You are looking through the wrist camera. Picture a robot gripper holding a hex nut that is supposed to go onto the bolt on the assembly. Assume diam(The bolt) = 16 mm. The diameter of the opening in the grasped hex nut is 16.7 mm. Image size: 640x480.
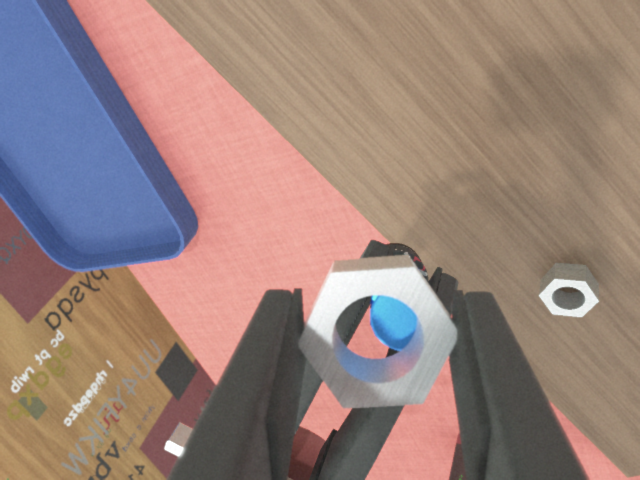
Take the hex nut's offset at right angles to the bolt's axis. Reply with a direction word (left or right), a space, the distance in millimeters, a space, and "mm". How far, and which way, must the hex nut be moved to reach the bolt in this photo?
right 6.4 mm
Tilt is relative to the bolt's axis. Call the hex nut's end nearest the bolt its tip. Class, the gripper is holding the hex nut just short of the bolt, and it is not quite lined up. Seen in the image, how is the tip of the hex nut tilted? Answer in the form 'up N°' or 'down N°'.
up 4°
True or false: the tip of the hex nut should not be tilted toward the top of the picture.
True
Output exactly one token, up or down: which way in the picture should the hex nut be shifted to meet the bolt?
down
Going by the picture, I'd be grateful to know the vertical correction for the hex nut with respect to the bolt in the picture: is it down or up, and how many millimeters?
Down, 1.8 mm
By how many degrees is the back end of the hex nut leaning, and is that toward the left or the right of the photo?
2°, toward the right.
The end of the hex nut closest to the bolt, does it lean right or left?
It leans left.
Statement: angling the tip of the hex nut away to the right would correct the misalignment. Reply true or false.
true
